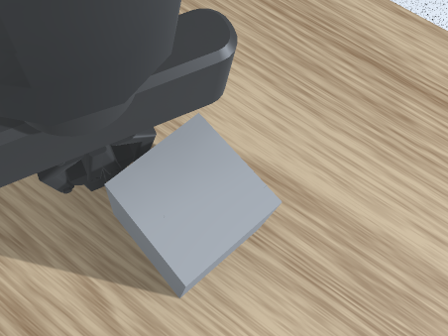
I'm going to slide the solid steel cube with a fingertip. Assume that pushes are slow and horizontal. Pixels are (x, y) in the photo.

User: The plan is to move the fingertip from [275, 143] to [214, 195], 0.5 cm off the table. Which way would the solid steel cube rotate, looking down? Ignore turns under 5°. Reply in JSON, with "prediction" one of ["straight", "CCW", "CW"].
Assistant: {"prediction": "straight"}
